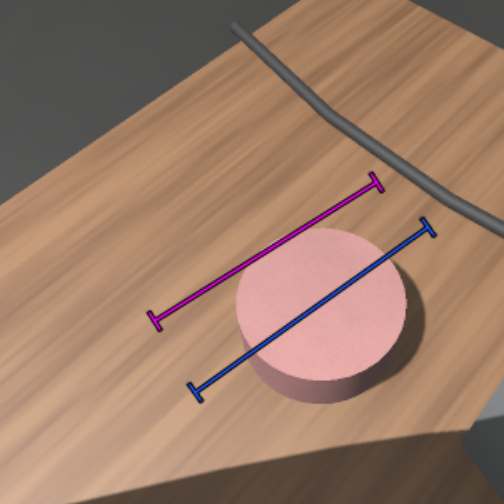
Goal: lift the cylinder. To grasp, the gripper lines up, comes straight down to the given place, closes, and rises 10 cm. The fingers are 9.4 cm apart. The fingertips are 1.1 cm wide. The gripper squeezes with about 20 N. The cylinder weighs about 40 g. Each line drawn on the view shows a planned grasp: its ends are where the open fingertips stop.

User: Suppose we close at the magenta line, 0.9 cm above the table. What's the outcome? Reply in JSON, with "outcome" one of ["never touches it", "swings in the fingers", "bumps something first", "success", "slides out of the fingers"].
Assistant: {"outcome": "slides out of the fingers"}
